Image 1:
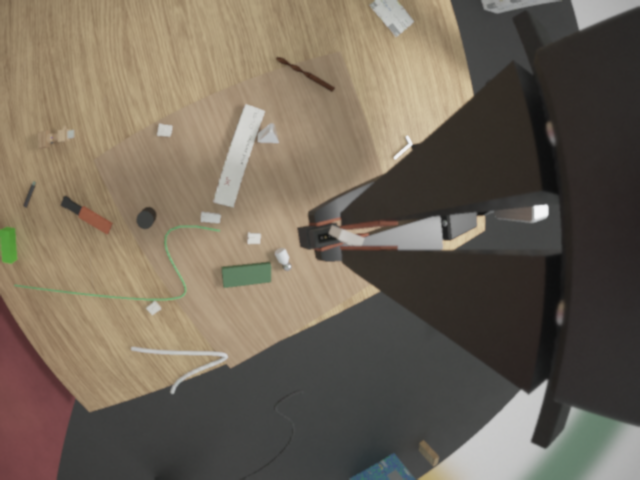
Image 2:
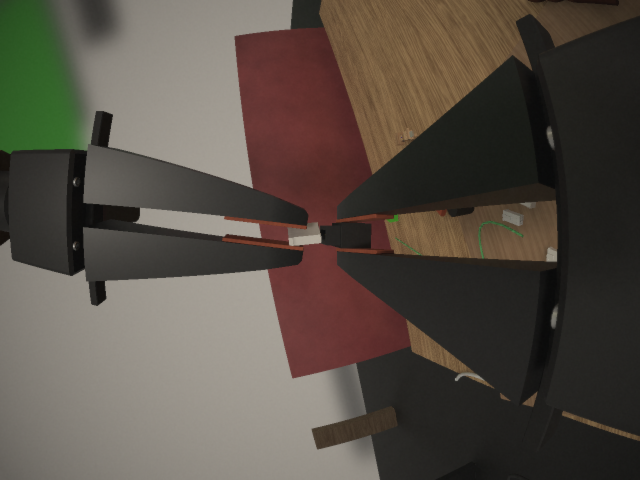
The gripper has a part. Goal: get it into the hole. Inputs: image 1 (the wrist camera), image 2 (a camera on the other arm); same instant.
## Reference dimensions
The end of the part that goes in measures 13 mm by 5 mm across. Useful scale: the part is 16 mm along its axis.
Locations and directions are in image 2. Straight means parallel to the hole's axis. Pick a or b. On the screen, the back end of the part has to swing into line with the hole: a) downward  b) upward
b
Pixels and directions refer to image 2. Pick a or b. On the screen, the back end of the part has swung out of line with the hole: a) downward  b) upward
a
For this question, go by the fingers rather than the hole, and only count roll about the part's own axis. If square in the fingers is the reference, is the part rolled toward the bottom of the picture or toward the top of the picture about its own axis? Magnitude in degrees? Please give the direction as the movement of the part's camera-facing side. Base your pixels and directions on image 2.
down, 20°
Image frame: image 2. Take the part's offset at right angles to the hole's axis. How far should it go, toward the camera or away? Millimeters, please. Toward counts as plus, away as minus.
-6 mm
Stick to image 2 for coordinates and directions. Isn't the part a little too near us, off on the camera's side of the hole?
Yes
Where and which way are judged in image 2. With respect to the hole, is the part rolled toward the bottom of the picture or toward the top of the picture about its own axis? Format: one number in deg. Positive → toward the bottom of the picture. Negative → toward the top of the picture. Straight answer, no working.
29
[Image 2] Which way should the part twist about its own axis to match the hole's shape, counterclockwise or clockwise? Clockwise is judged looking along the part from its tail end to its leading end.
counterclockwise
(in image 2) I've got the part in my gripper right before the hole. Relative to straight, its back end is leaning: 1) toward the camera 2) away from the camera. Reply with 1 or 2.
2
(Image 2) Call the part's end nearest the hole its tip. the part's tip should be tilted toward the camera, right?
no
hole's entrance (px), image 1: (328, 237)
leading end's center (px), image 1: (339, 233)
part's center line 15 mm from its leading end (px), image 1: (350, 238)
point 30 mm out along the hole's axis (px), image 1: (354, 241)
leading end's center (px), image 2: (319, 232)
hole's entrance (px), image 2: (322, 234)
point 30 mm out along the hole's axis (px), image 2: (266, 234)
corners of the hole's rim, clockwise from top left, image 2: (320, 229), (325, 229), (325, 240), (320, 239)
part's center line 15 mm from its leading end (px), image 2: (290, 235)
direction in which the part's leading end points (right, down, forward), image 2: [0.99, -0.10, 0.10]
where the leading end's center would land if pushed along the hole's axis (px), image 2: (325, 232)
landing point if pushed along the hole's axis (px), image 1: (337, 232)
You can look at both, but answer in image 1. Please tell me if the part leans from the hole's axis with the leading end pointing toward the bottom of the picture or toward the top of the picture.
up
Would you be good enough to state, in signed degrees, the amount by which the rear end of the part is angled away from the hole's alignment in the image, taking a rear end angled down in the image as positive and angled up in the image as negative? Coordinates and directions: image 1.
+8°
